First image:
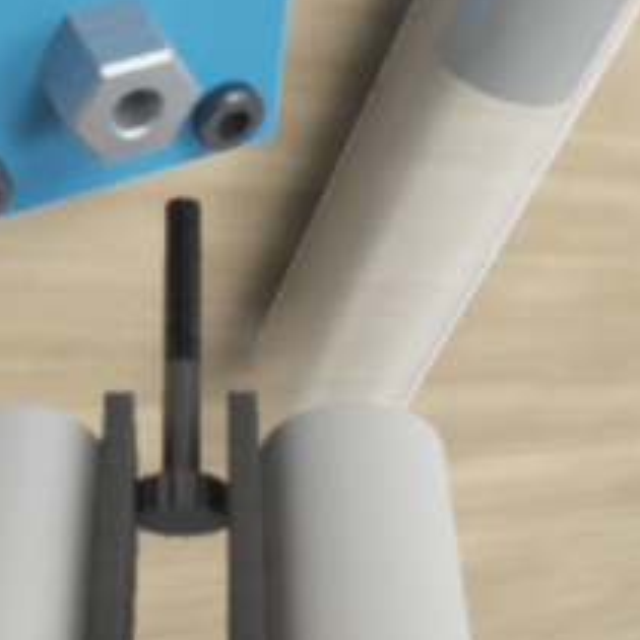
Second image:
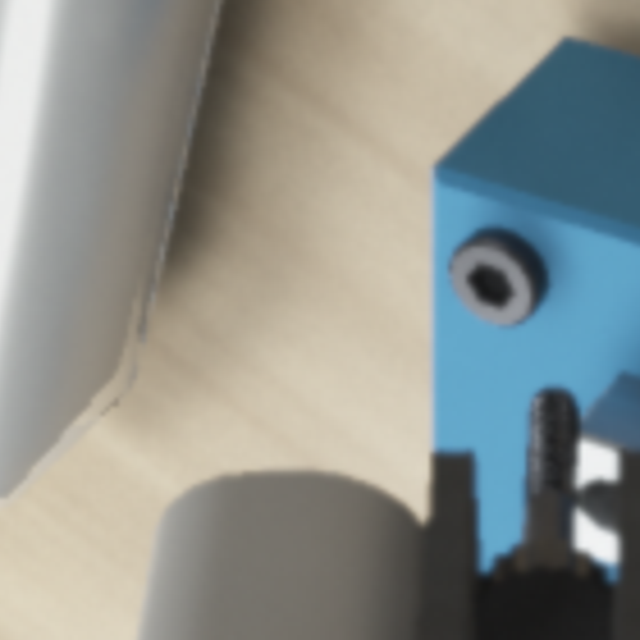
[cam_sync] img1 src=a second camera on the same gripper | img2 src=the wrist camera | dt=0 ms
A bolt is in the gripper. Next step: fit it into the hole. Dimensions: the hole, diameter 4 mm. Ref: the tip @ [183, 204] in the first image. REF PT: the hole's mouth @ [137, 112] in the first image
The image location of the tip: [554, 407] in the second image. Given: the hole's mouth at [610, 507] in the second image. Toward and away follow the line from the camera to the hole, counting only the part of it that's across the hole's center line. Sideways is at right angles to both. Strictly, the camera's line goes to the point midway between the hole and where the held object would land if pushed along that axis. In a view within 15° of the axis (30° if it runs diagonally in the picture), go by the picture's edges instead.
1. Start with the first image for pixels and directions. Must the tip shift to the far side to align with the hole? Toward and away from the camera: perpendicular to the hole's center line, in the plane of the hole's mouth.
No
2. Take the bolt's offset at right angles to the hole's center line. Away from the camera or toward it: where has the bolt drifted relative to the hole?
Away from it
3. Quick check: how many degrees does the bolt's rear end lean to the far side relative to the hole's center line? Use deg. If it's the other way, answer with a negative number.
4
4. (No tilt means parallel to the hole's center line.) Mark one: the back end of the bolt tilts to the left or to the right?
left
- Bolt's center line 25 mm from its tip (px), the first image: [180, 506]
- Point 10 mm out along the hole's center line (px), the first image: [194, 202]
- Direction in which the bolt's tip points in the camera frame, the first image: [0.00, -0.93, 0.36]
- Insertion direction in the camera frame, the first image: [-0.43, -0.75, 0.50]
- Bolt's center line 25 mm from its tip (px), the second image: [546, 618]
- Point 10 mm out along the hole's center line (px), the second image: [537, 605]
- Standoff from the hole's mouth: 2.6 mm
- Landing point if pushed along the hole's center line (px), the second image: [573, 384]
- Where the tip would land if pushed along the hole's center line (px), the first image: [169, 183]
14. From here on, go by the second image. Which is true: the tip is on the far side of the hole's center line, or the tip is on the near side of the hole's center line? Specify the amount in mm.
Near side, 6.2 mm
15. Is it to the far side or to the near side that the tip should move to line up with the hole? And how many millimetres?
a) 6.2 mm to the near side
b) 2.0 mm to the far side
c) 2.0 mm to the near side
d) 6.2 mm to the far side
d
